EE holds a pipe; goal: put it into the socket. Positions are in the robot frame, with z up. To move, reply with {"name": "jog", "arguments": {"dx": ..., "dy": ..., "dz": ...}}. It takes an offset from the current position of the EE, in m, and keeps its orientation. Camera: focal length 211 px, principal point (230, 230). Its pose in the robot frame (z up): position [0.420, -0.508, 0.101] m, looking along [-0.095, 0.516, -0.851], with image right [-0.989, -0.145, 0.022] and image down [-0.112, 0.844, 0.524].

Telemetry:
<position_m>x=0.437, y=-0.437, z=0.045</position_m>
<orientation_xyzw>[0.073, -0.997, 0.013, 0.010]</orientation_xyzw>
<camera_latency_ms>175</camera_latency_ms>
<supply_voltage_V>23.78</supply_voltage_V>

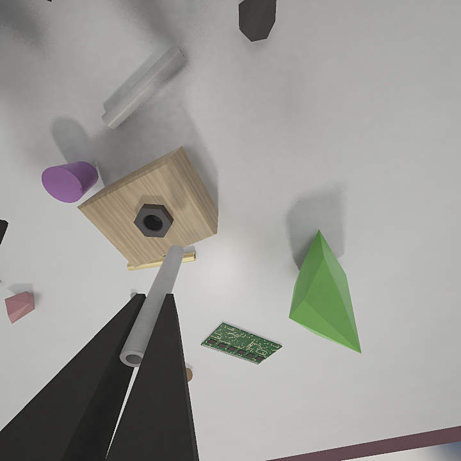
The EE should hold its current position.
{"name": "jog", "arguments": {"dx": 0.000, "dy": 0.000, "dz": 0.000}}

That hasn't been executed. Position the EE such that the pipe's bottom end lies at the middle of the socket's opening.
{"name": "jog", "arguments": {"dx": 0.016, "dy": -0.007, "dz": -0.014}}
